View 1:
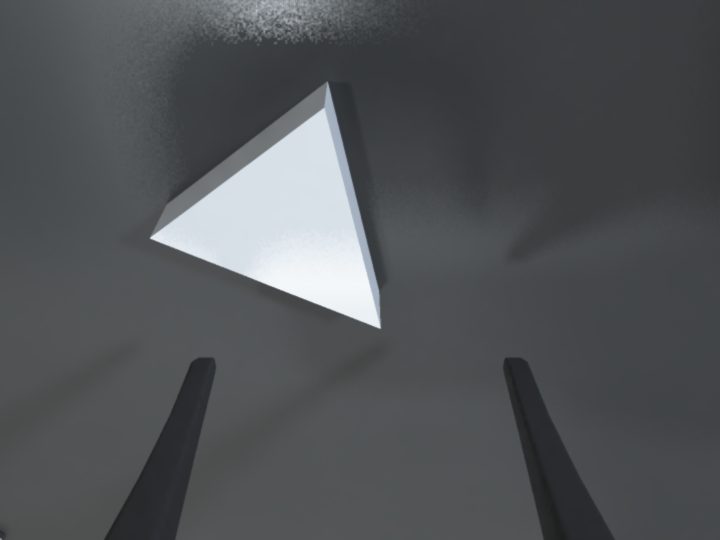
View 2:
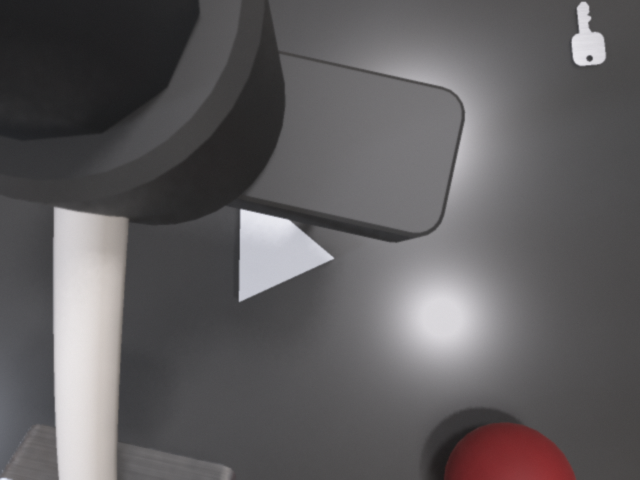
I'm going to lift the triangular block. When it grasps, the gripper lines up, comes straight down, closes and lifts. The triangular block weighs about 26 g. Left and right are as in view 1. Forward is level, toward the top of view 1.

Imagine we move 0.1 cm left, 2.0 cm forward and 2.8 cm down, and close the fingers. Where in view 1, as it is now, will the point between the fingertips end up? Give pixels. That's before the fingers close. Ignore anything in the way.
(356, 238)

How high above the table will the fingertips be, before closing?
0.7 cm

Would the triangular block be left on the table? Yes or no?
Yes
